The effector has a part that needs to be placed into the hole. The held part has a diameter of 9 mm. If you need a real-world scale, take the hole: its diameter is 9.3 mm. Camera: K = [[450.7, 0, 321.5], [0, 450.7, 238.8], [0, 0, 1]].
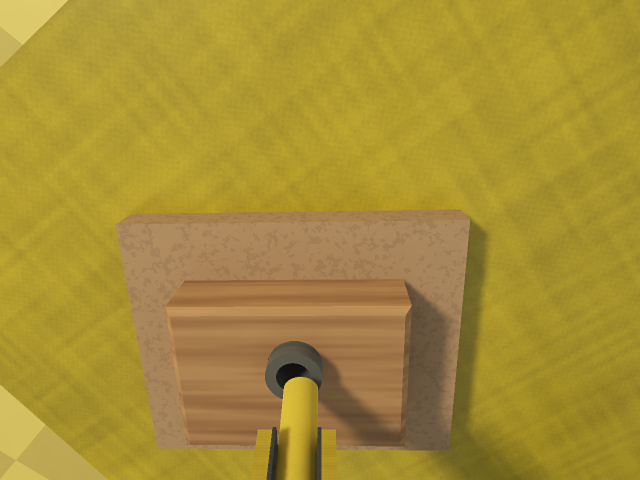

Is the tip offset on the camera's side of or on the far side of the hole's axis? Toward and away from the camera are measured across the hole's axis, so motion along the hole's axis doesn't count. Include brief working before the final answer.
Tip at (300, 389), hole at (293, 377)
Gap along the axis ≈ 2.1 mm
Pushed straight in, it lands at (301, 384)
Its miss has a component of 5.7 px away from the camera
Scale that way ≈ 3.13 px/mm
Offset = 5.7 / 3.13 = 1.8 mm
Answer: Far side
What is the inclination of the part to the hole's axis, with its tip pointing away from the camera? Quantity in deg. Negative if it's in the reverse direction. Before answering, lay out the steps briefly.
If it were straight, the part would be seen about 39° from end-on
It's seen about 46° from end-on
Its tail end leans 46 - 39 = 7° away from the camera, so its tip points towards the camera
Answer: -7
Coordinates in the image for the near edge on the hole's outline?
(295, 363)
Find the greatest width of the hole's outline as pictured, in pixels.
35
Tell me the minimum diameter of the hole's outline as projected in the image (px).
29
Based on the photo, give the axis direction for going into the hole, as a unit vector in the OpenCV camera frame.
[0.03, -0.34, 0.94]
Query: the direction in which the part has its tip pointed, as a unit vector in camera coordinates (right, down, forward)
[0.00, -0.46, 0.89]
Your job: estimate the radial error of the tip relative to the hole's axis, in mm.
3.0
